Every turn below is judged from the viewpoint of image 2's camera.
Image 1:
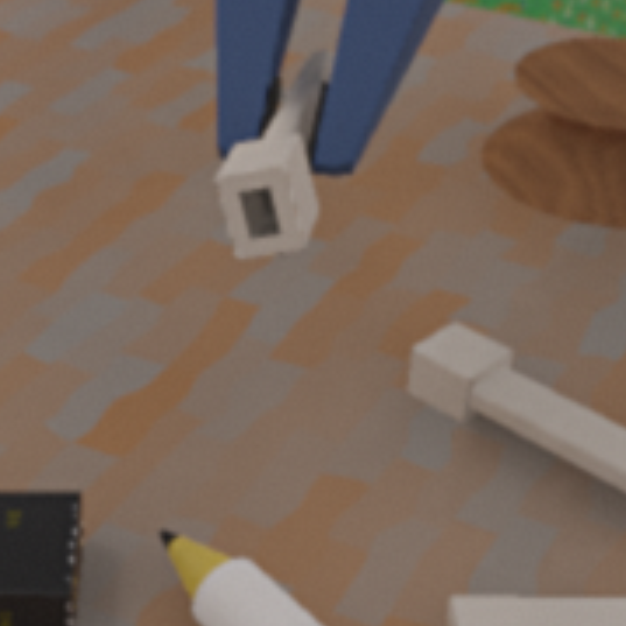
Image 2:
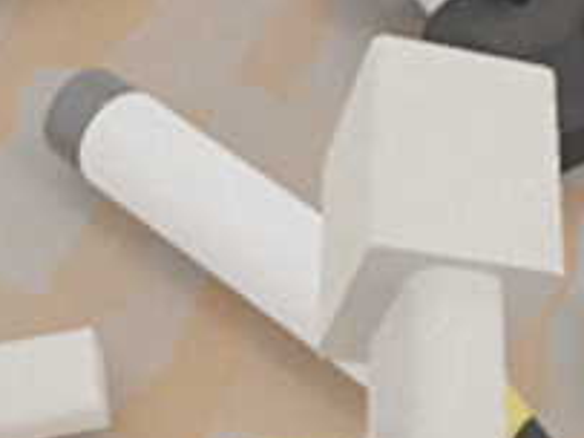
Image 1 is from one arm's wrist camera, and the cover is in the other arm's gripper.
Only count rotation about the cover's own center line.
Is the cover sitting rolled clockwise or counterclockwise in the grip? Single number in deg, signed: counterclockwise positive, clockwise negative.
-17
